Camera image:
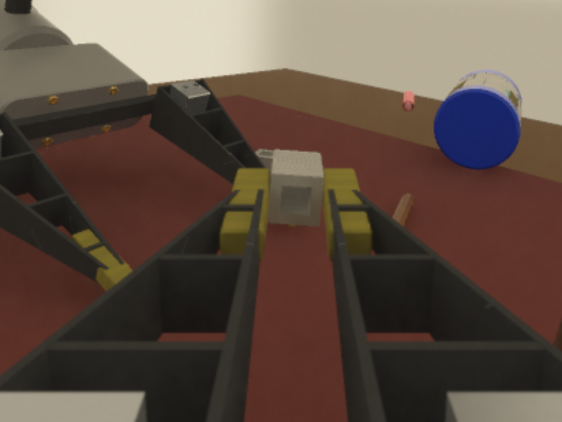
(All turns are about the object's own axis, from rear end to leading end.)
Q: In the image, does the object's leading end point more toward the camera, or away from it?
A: away
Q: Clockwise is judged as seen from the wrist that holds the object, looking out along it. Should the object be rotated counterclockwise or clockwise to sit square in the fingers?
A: counterclockwise
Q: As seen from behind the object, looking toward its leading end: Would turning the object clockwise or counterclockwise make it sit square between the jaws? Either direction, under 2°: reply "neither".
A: counterclockwise
